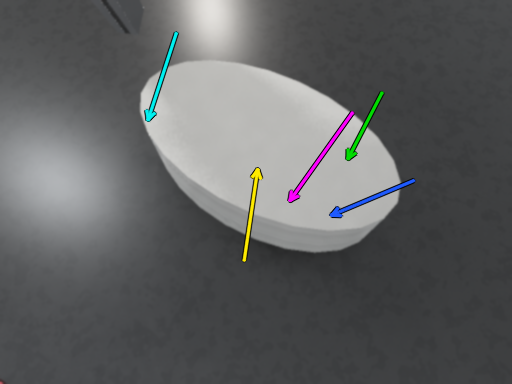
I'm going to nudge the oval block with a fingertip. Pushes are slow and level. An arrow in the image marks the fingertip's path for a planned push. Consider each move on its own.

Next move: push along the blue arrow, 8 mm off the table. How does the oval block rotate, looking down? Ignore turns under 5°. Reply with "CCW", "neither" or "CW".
CW

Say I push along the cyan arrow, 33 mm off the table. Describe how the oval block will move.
It slides, and turns counterclockwise by about 25° (seen from above).

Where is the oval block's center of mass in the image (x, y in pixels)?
(261, 154)
